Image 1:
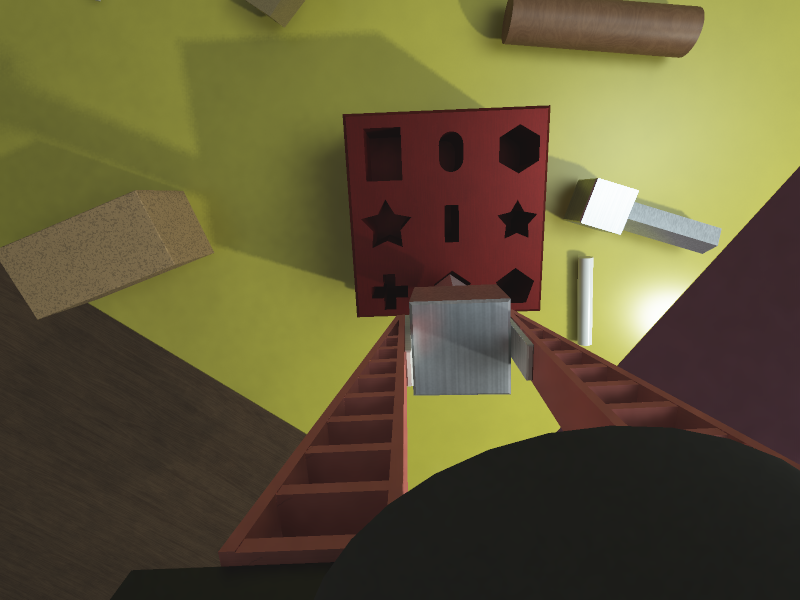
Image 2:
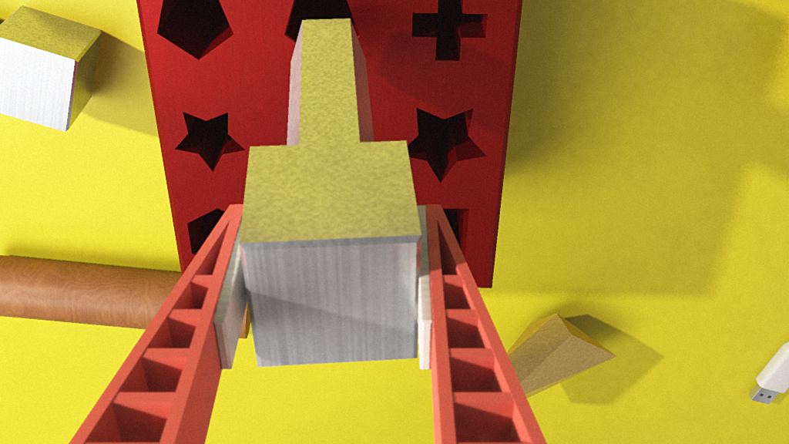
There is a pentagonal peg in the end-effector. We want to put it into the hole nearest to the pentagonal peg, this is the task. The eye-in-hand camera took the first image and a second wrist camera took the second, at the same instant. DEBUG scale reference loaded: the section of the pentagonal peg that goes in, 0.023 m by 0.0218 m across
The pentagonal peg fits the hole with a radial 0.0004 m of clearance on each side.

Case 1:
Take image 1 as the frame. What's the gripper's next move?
Swing the pentagonal peg's rear end 5 degrees to the right and 4 degrees toward the bottom of the picture, pivoting on its tip. Move the pentagonal peg 3.1 mm to the right and 1.5 mm toward the bottom of the picture. Then guide it straight in.
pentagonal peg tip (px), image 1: (450, 293)
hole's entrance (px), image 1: (452, 289)
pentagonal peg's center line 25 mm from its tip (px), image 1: (451, 301)
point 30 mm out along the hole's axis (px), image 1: (457, 301)
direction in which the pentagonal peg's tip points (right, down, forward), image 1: [0.08, -0.19, 0.98]
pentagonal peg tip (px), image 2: (327, 49)
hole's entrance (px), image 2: (321, 23)
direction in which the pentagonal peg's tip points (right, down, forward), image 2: [-0.07, -0.62, 0.78]
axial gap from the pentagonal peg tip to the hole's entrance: 17.2 mm
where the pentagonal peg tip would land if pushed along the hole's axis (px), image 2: (331, 28)
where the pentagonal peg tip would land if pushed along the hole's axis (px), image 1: (447, 287)
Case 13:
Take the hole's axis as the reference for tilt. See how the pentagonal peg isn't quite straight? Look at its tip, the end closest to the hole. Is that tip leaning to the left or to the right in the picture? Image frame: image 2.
Left
